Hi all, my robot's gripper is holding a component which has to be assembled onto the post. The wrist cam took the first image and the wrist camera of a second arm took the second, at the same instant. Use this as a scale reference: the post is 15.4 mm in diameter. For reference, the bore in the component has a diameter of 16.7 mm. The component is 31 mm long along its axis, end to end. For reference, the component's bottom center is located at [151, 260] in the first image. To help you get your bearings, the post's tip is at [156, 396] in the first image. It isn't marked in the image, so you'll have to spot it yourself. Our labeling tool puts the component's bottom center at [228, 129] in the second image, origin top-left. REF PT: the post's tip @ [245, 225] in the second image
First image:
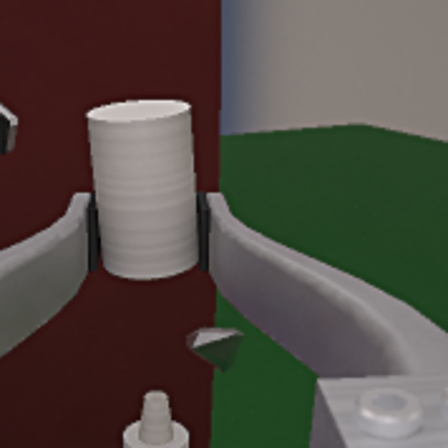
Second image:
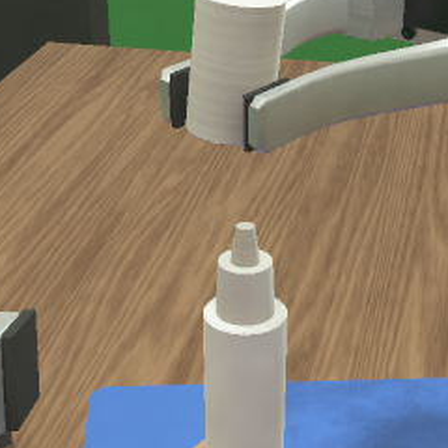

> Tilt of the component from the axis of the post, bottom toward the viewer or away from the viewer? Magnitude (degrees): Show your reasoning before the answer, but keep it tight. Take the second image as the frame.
Bottom at [228, 129]
20 mm back along its center line: [236, 44]
If it were straight, that would be at [227, 43]
The difference has a component of 0.1 px toward the viewer
At about 1.38 px/mm, that's 0.1 / 1.38 = 0.1 mm
Its upper end leans asin(0.1 / 20) = 0° that way
Final answer: 0°
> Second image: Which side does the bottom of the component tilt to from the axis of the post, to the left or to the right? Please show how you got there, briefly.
Bottom at [228, 129]
20 mm back along its center line: [236, 44]
If it were straight, that would be at [227, 43]
The difference has a component of 9.0 px to the right
At about 4.55 px/mm, that's 9.0 / 4.55 = 2.0 mm
Its upper end leans asin(2.0 / 20) = 6° that way, so its bottom points to the left
Final answer: Left
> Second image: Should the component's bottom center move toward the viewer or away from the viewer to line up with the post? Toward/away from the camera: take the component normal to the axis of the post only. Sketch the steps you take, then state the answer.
The second image: bottom at [228, 129], post at [245, 225]
The first image: bottom at [151, 260], post at [156, 396]
Let g be the gap along the axis, d the offset away from the second image's camera, and s the offset to the right in the second image
s ≈ -4.0 mm
In the second image it looks 22.0 mm out along the axis: 0.89 g + 0.45 d = 22.0
In the first image it looks 27.7 mm out along the axis: 0.86 g - 0.38 d - 0.33 s = 27.7
Solving: g = 27.9 mm, d = -6.3 mm
Final answer: Away
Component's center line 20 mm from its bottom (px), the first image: [143, 165]
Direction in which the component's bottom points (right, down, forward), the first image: [0.08, 0.95, 0.29]
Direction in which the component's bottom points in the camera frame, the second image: [-0.11, 0.86, 0.51]
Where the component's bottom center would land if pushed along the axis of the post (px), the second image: [229, 237]
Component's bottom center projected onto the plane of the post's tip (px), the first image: [151, 379]
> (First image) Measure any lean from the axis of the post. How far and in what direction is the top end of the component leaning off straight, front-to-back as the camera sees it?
4° toward the camera
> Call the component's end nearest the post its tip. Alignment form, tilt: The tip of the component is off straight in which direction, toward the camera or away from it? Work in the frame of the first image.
The tip is off straight by 4° away from the camera.
